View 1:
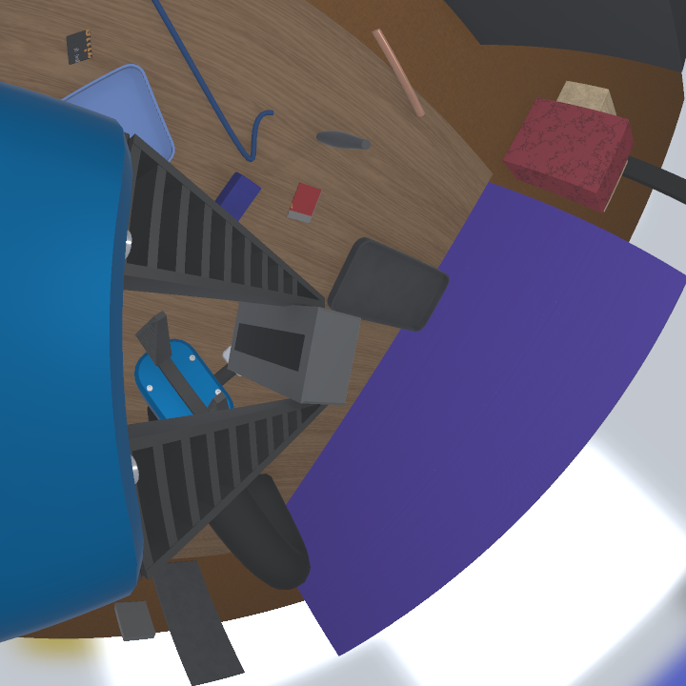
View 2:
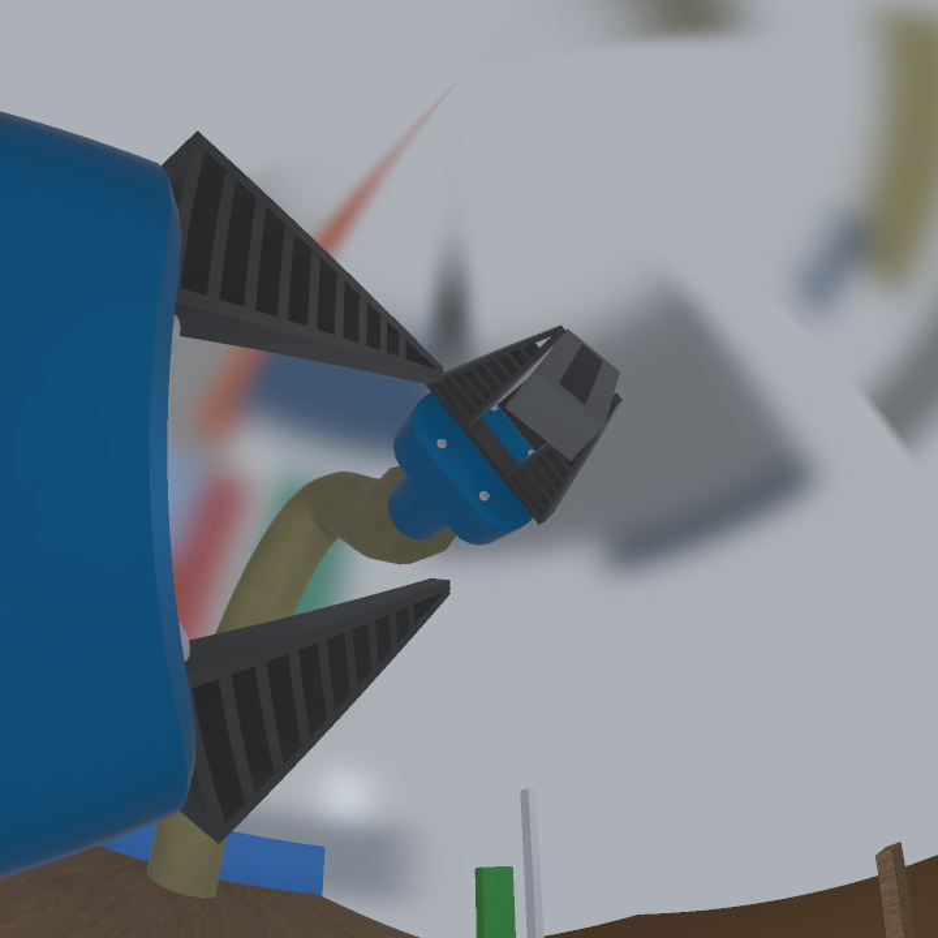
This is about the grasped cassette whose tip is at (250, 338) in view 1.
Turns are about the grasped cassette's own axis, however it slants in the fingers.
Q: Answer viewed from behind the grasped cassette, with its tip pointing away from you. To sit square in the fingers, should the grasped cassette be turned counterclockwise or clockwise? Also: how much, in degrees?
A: Counterclockwise, 9°

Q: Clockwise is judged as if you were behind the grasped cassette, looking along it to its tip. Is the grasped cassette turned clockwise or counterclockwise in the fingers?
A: Clockwise

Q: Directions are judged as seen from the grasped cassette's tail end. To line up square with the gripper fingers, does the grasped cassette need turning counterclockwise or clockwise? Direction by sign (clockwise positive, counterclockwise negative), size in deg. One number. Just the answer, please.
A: -9
